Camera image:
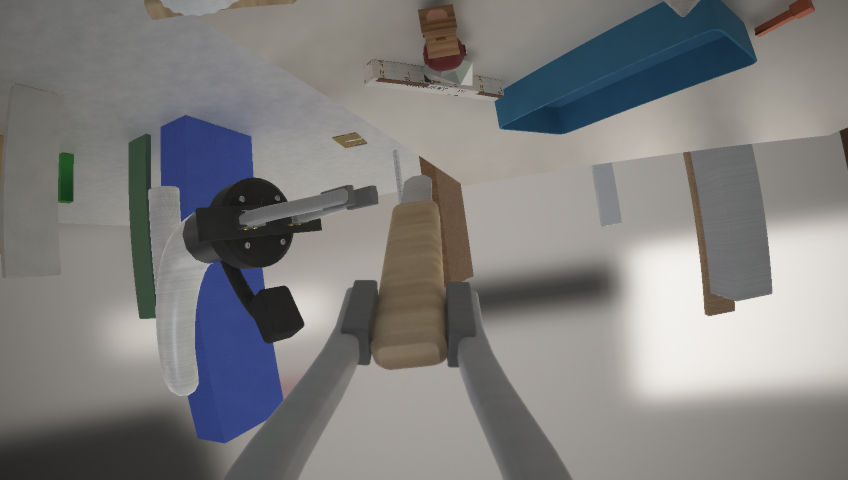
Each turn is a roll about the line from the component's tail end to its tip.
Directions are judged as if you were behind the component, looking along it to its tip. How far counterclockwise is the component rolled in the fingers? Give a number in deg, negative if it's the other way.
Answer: +10
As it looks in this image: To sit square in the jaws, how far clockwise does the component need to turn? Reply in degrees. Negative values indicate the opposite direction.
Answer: +10
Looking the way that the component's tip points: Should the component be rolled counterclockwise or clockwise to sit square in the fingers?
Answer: Clockwise
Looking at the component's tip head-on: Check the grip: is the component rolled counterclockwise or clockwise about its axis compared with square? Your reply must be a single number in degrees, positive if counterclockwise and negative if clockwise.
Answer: -10
